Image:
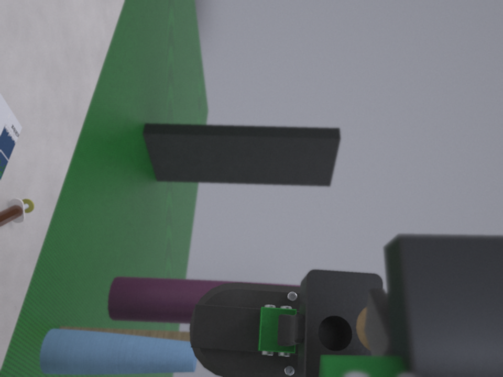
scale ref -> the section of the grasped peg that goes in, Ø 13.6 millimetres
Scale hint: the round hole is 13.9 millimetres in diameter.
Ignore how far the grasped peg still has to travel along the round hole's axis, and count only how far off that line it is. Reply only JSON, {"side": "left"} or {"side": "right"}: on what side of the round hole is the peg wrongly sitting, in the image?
{"side": "right"}
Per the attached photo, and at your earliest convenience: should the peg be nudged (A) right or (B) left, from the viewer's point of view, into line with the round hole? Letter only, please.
B
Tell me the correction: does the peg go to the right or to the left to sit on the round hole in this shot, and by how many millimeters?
To the left, 1 millimeter
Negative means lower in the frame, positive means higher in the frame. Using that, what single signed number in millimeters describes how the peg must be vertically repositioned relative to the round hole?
+1 mm
